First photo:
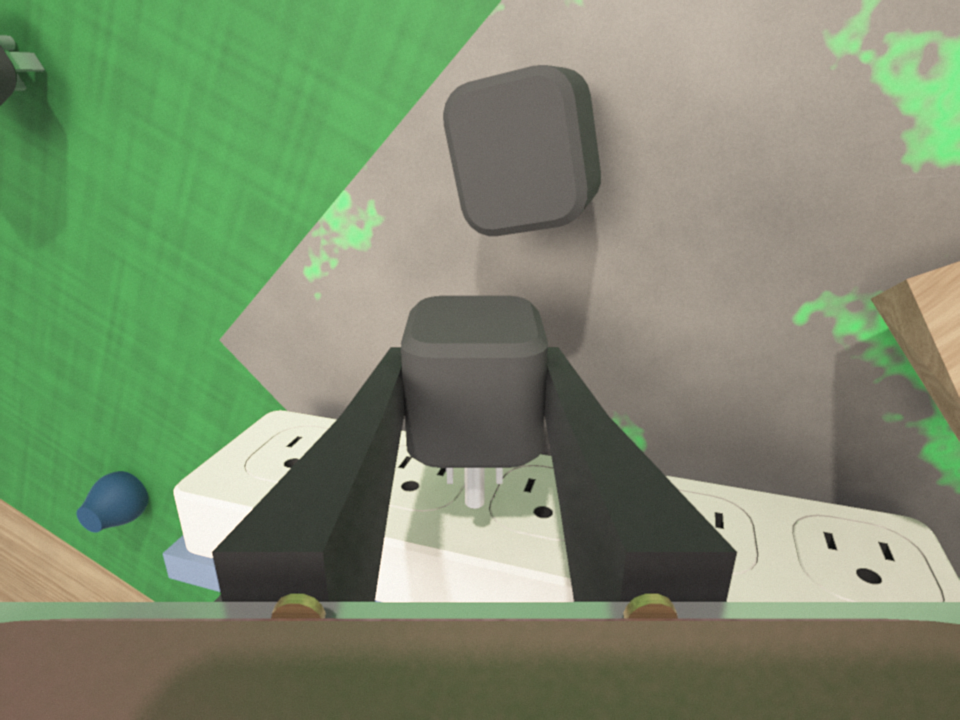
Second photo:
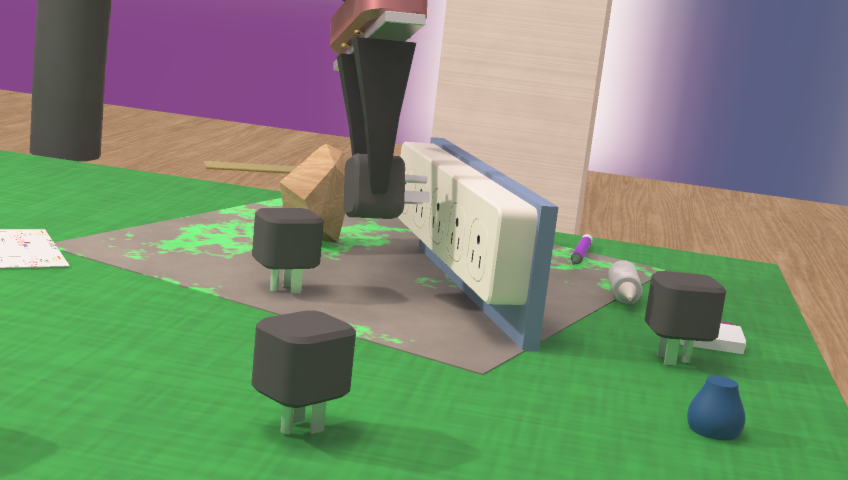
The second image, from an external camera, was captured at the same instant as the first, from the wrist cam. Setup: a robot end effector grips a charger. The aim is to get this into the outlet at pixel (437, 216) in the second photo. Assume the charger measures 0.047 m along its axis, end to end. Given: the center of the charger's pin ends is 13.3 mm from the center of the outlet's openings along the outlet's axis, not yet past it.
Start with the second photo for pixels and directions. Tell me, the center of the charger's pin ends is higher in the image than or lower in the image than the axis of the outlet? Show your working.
Tip at (426, 189), outlet at (437, 216)
Gap along the axis ≈ 13.3 mm
Pushed straight in, it lands at (447, 190)
Its miss has a component of 25.9 px toward the top of the picture
Scale that way ≈ 1.67 px/mm
Offset = 25.9 / 1.67 = 15.5 mm
=> higher

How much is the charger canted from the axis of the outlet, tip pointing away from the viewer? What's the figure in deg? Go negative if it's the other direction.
0

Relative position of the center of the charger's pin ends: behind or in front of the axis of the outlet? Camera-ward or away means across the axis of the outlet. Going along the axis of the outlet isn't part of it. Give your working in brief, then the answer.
The second photo: tip at (426, 189), outlet at (437, 216)
The first photo: tip at (474, 489), outlet at (547, 499)
Let g be the gap along the axis, d the offset away from the second photo's camera, and s the offset downward in the second photo
s ≈ -15.5 mm
In the second photo it looks 7.0 mm out along the axis: 0.96 g + 0.29 d = 7.0
In the first photo it looks -18.5 mm across the axis (right is positive): 1.0 d - 0.04 s = -18.5
Solving: g = 13.1 mm, d = -19.1 mm
=> in front

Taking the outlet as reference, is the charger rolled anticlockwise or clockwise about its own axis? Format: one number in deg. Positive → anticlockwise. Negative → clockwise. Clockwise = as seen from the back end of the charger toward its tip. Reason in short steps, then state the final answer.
Across its tip, its midline runs from (426, 203) to (426, 175)
Matched to the outlet, that would run from (424, 203) to (427, 176)
So it's rolled about 18° anticlockwise
=> +18
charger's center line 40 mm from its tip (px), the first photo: (474, 344)
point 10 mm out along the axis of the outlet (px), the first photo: (549, 469)
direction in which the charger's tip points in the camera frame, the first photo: [0.00, 0.92, 0.40]
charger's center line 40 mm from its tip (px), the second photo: (360, 186)
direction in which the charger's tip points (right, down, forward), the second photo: [0.96, 0.04, 0.28]
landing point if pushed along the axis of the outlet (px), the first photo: (474, 531)

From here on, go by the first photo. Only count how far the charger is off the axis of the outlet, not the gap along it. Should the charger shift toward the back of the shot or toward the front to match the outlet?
Toward the back

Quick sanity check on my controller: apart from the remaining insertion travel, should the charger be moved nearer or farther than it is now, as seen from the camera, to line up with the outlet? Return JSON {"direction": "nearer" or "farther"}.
{"direction": "farther"}
